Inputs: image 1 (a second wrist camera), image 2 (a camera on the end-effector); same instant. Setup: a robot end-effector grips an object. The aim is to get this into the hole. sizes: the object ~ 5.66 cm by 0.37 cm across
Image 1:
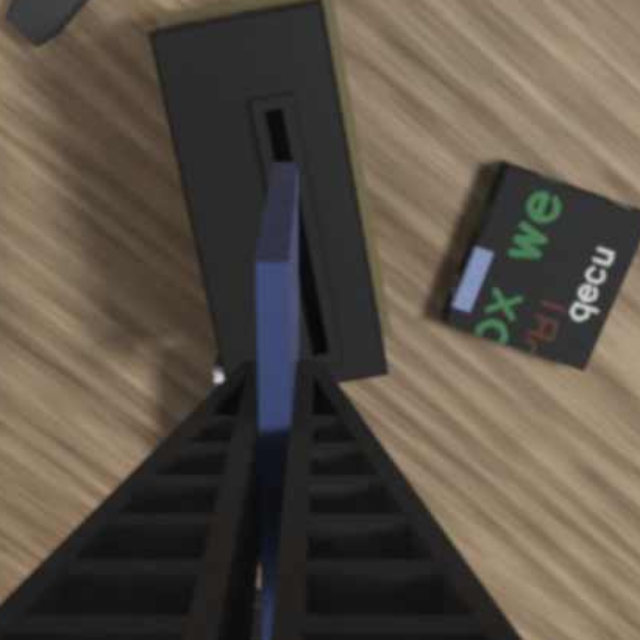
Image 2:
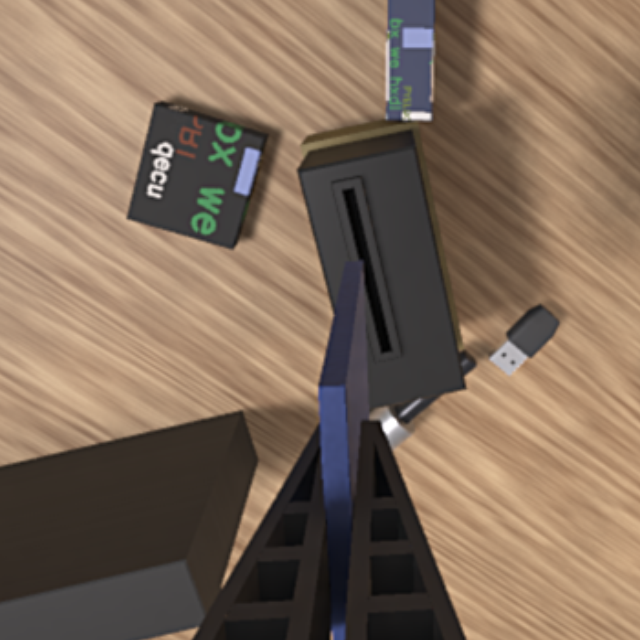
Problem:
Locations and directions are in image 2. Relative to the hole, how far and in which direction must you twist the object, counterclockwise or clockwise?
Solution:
Twist it 10° counterclockwise.
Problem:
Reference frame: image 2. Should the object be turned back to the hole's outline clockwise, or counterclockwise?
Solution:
counterclockwise
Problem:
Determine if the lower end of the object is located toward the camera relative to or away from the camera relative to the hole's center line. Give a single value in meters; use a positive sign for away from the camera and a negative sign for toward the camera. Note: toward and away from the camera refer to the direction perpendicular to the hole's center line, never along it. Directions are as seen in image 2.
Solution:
-0.0001
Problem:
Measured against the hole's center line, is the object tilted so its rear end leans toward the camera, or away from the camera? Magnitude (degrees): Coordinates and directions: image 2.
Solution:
2° toward
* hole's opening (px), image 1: [297, 235]
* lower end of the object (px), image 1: [287, 334]
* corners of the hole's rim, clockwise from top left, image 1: [264, 111], [282, 107], [329, 353], [312, 356]
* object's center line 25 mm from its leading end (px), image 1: [283, 393]
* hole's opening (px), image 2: [368, 273]
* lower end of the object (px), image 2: [359, 384]
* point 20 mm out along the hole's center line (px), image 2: [366, 296]
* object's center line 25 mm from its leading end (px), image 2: [353, 446]
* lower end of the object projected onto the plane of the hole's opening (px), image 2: [367, 273]
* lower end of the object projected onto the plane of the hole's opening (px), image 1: [298, 236]
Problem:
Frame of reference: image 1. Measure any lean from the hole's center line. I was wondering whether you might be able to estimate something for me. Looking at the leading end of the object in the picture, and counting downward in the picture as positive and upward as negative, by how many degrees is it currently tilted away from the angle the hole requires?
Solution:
-2°
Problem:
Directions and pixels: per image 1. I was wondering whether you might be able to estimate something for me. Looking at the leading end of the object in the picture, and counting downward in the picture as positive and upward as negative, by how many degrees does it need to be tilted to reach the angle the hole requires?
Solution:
+2°
